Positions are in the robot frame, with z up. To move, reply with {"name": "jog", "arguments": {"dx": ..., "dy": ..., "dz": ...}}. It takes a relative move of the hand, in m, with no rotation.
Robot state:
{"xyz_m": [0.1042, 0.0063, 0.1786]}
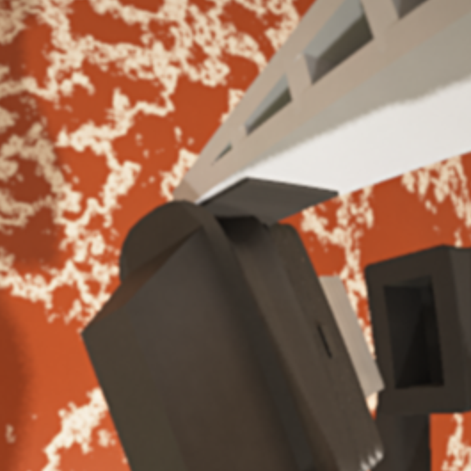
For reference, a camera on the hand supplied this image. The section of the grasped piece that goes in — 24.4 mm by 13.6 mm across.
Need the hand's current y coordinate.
0.0063
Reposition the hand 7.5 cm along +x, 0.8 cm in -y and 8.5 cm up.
{"name": "jog", "arguments": {"dx": 0.0750, "dy": -0.0080, "dz": 0.0850}}
